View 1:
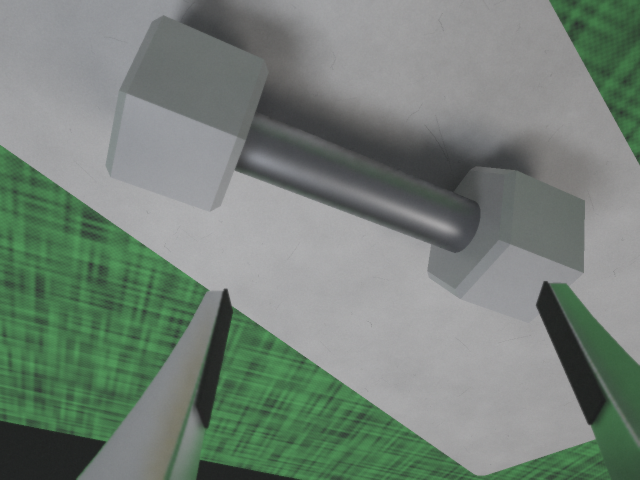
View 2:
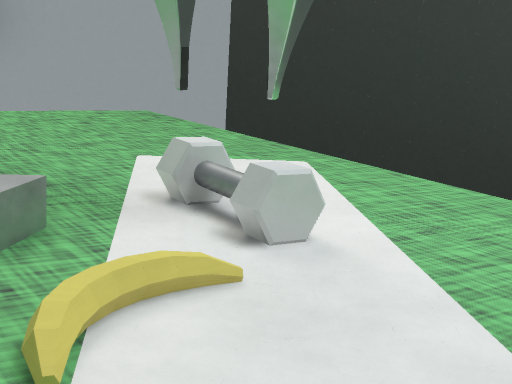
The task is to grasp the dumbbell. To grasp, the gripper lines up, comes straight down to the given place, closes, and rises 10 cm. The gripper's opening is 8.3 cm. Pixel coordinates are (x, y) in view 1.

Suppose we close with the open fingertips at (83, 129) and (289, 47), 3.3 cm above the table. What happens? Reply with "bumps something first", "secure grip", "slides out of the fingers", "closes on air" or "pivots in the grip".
slides out of the fingers
